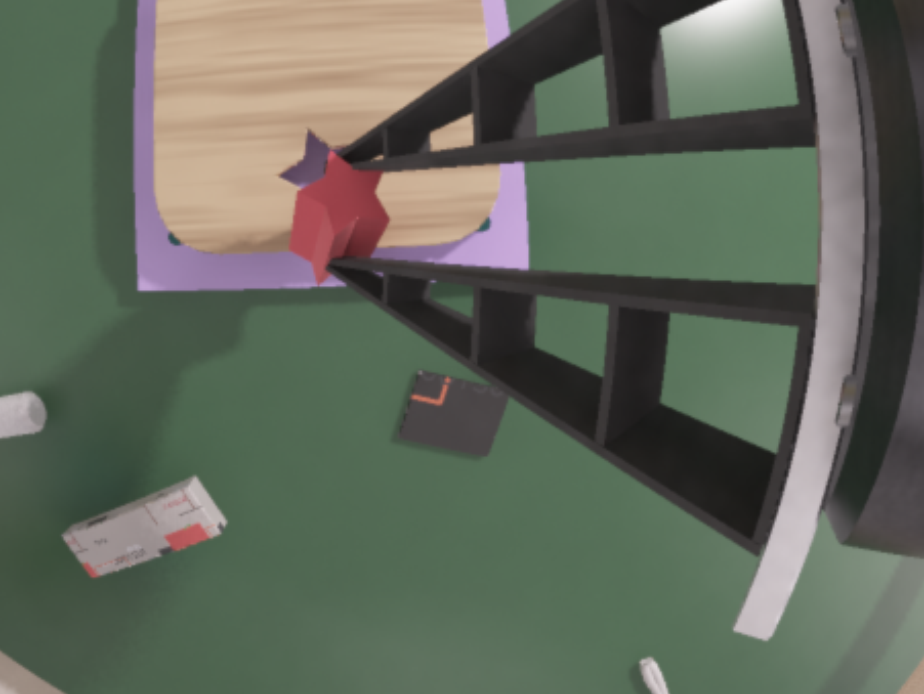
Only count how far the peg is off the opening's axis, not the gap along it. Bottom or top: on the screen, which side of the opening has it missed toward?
bottom

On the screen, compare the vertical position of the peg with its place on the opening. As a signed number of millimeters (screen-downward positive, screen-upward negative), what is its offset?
+21.4 mm

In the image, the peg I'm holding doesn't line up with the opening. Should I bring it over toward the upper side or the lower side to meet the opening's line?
upper

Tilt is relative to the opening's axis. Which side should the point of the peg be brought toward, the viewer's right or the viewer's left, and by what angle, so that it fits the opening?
The viewer's right, 9°

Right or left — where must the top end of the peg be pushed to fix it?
It must be pushed to the left.

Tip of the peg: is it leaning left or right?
Left.

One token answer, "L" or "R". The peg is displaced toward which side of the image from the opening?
R

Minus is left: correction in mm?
-1.6 mm

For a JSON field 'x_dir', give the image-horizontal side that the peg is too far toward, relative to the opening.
right

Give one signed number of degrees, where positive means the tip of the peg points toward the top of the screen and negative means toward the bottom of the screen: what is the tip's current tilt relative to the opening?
-24
